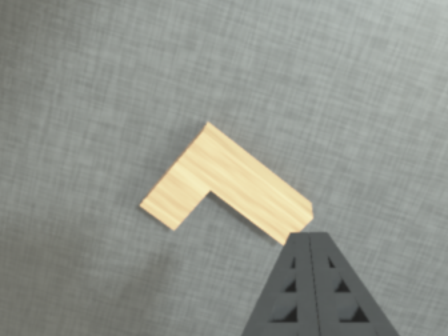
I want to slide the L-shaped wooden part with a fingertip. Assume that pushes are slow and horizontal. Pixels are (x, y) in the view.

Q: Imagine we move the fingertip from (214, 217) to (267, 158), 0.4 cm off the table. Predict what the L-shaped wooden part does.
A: It slides, and turns counterclockwise by about 40° (seen from above).
